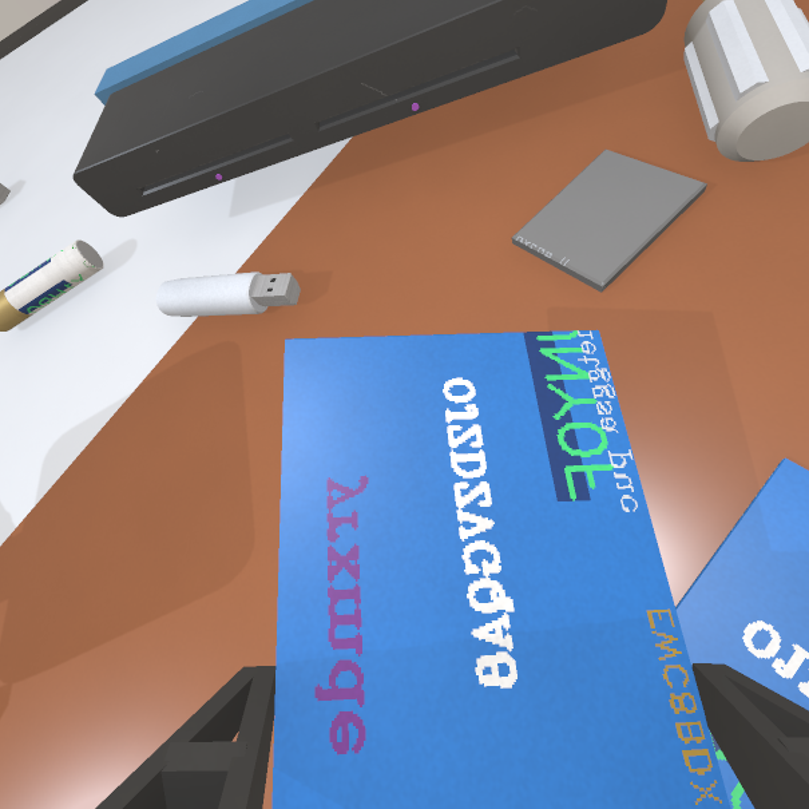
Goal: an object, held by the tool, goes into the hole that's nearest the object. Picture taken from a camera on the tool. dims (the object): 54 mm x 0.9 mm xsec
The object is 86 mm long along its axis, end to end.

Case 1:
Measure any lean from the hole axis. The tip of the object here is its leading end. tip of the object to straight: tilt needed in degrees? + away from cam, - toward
+8°
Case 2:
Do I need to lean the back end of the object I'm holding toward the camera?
Yes.
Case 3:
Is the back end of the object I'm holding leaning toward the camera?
No.
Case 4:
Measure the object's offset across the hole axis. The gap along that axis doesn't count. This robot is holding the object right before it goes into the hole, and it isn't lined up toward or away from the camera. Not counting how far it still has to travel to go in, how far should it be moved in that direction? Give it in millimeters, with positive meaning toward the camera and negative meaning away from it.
-3.3 mm
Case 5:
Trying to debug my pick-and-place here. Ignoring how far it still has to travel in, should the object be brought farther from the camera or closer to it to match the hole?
Farther
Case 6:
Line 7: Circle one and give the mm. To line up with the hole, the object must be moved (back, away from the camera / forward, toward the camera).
Back, away from the camera, 3.3 mm
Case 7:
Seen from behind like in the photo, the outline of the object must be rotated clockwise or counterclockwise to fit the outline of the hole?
counterclockwise
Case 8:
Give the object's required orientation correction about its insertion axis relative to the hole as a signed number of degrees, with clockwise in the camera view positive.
-21°
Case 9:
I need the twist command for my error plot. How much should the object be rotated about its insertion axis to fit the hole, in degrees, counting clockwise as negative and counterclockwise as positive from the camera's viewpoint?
21°
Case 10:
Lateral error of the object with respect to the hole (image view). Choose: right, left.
Left
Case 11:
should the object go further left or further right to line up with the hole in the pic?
further right
